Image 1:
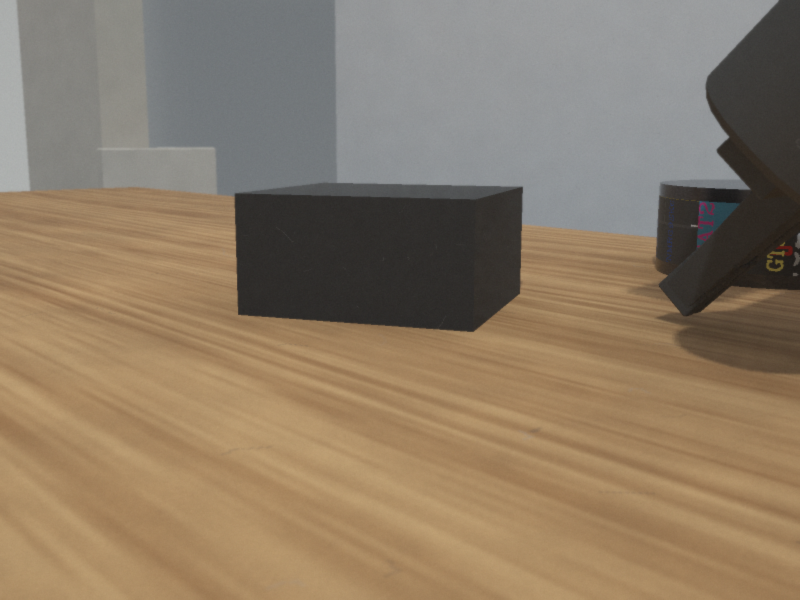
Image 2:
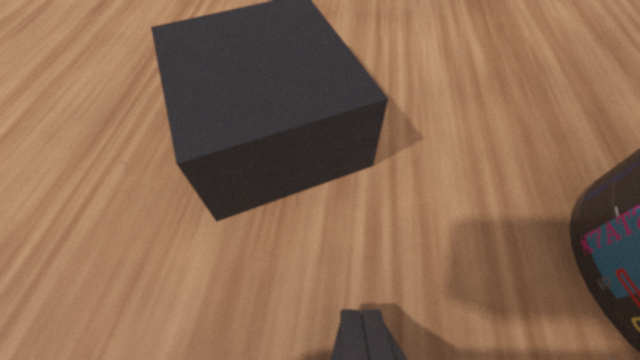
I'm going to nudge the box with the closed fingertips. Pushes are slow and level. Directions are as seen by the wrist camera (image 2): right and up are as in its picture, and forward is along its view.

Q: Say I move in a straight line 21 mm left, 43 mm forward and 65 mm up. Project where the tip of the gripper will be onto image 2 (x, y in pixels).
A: (297, 125)

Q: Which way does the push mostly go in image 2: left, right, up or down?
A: up

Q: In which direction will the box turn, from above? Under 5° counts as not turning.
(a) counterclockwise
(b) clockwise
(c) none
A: a
